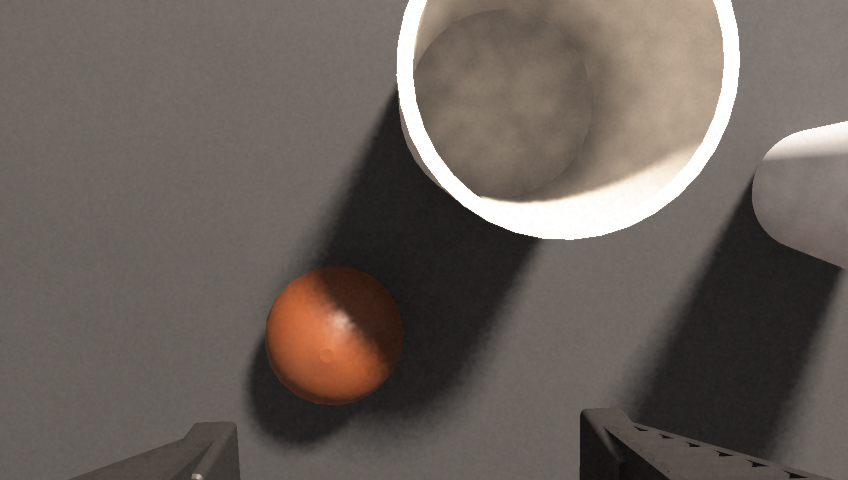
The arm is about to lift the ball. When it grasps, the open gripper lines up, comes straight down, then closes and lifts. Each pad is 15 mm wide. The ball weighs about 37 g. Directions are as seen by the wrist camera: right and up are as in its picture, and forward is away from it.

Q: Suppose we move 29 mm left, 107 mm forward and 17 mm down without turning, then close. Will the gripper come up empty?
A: Yes.
